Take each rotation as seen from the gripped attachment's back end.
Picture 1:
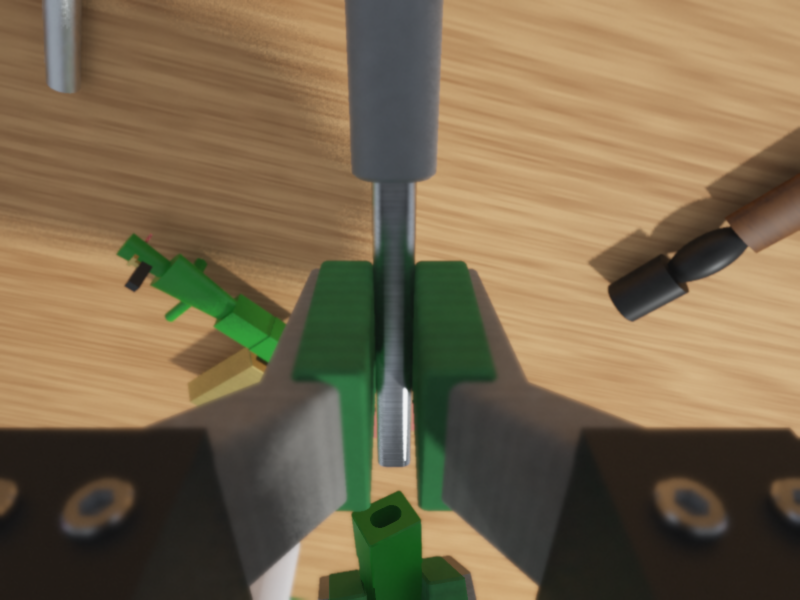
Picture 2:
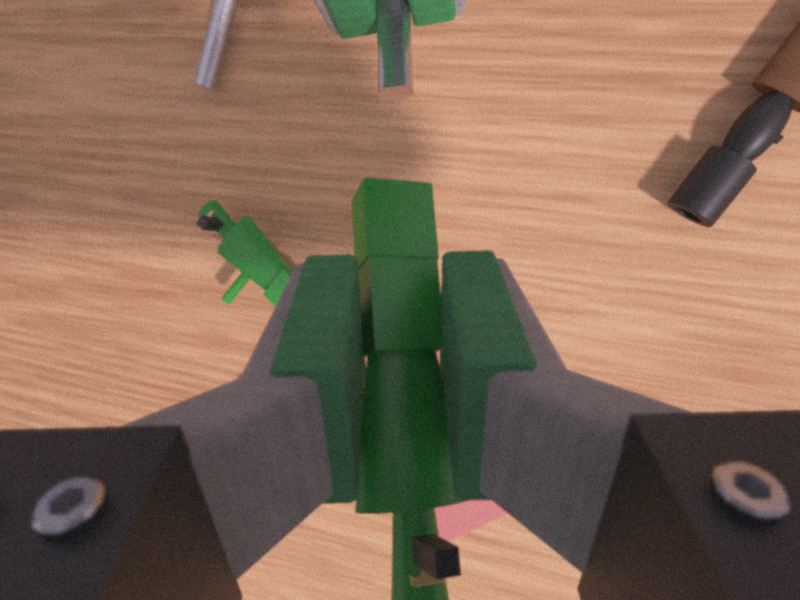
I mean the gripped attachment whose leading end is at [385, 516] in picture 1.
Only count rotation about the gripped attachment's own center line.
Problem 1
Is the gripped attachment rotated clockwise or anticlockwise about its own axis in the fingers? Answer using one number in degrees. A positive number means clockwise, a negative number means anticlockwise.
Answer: +18
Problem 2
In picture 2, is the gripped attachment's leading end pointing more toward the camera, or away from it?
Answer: Away
